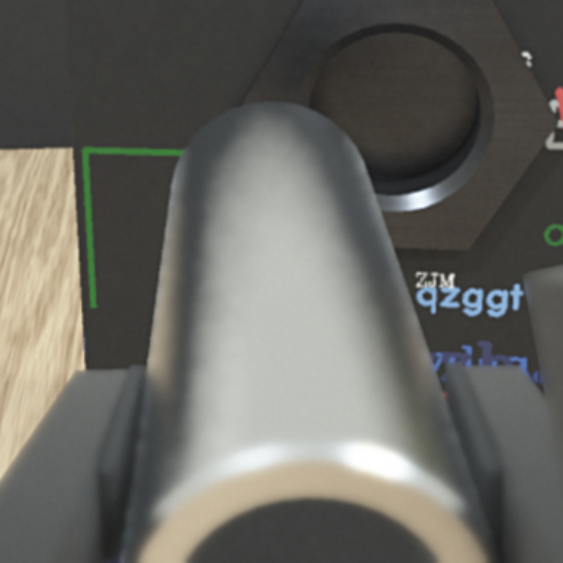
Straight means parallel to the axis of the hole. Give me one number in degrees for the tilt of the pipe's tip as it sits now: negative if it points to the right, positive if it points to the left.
+7.1°
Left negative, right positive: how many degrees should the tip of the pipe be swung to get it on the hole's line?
7.1°
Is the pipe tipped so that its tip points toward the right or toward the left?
Its tip points toward the left.
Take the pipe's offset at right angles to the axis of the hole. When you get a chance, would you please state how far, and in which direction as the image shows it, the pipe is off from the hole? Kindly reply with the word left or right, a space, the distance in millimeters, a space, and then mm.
left 16.7 mm
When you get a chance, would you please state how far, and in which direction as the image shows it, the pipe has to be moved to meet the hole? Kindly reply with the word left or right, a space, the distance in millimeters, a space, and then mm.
right 16.7 mm
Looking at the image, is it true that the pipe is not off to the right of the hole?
Yes
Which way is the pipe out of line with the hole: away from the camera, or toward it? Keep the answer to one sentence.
It is out of line away from the camera.
